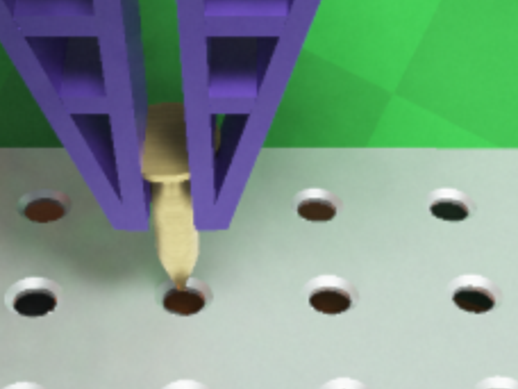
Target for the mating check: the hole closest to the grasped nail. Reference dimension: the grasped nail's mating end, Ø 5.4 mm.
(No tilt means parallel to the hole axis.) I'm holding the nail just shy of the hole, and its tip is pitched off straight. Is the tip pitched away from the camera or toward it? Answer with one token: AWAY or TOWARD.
AWAY

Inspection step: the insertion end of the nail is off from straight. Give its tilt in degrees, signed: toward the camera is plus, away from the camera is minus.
-11°

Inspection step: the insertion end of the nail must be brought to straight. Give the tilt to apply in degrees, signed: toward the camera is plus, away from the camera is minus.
11°

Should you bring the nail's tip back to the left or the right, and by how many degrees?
The left, 3°

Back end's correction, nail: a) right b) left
a

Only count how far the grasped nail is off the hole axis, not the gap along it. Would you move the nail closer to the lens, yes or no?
Yes

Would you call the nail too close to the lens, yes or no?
No
